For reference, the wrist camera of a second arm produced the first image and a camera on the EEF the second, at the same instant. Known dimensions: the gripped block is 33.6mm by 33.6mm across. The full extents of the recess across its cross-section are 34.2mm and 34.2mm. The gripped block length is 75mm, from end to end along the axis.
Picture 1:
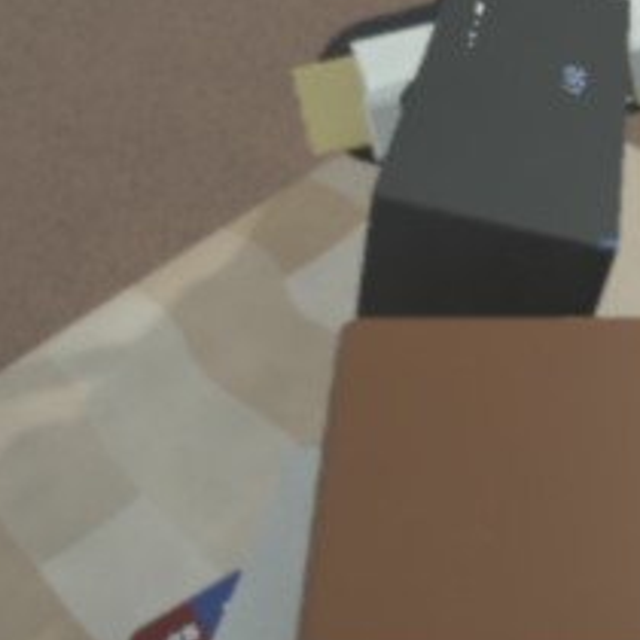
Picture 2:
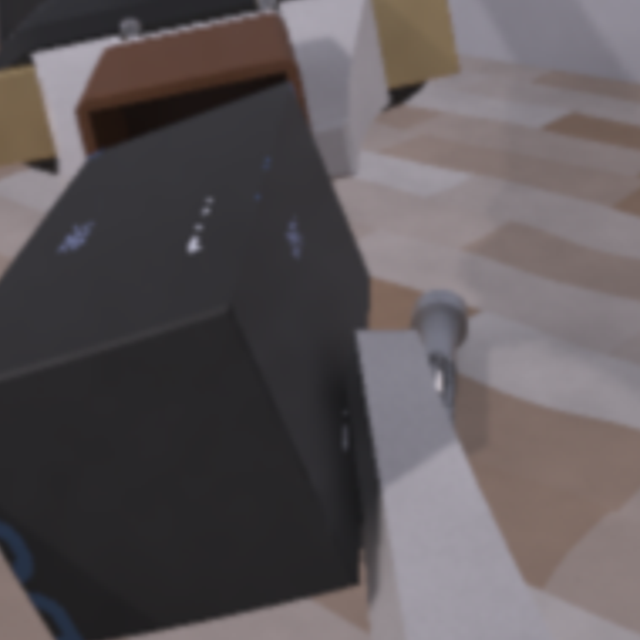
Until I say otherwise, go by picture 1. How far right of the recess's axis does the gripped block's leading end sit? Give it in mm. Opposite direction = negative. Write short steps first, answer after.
Tip at [473, 311], recess at [503, 423]
Gap along the axis ≈ 19.8 mm
Pushed straight in, it lands at [471, 418]
Its miss has a component of 32.1 px left
Scale that way ≈ 7.78 px/mm
Offset = 32.1 / 7.78 = 4.1 mm
Final answer: -4.1

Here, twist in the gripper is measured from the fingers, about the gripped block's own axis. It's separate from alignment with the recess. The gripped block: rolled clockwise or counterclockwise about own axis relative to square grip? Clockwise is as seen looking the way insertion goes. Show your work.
Across its tip, its midline runs from [361, 286] to [585, 336]
Square in the fingers, that would run from [366, 319] to [586, 302]
So it's rolled about 24° counterclockwise
Final answer: counterclockwise

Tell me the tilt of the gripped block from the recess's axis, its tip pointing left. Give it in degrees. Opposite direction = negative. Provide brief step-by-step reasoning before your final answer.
Tip at [473, 311]
50 mm back along its center line: [514, 119]
If it were straight, that would be at [477, 117]
The difference has a component of 36.4 px right
At about 5.57 px/mm, that's 36.4 / 5.57 = 6.5 mm
Its rear end leans asin(6.5 / 50) = 7° that way, so its tip points left
Final answer: +7

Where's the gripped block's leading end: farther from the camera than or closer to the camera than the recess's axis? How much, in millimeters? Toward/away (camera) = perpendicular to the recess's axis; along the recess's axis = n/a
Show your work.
Picture 1: tip at [473, 311], recess at [503, 423]
Picture 2: tip at [230, 215], recess at [207, 185]
Let g be the gap along the axis, d the offset away from picture 1's camera, and s the offset to the right in picture 1
s ≈ -4.1 mm
In picture 1 it looks 15.9 mm out along the axis: 0.77 g - 0.64 d - 0.01 s = 15.9
In picture 2 it looks 4.5 mm out along the axis: 0.32 g + 0.92 d + 0.24 s = 4.5
Solving: g = 19.8 mm, d = -0.9 mm
Final answer: closer, 0.9 mm

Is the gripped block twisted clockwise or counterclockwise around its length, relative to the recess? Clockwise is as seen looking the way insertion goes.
counterclockwise

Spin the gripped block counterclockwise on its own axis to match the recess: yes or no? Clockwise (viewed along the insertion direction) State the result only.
no
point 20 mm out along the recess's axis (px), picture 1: [502, 316]
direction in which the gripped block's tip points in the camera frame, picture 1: [-0.13, 0.60, -0.79]
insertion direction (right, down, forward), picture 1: [0.00, 0.60, -0.80]
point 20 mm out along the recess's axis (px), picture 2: [205, 227]
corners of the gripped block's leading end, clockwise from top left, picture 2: [93, 156], [288, 84], [366, 272], [176, 334]
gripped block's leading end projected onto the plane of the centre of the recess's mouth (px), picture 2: [229, 175]
